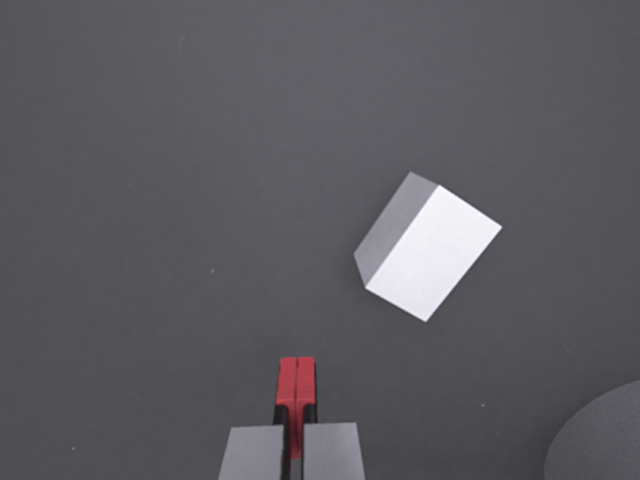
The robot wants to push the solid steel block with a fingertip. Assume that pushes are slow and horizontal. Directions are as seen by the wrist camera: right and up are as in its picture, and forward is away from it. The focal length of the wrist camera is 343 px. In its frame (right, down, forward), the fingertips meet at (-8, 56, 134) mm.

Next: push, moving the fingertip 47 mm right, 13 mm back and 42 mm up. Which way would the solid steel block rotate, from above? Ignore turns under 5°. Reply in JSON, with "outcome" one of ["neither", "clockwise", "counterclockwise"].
{"outcome": "counterclockwise"}
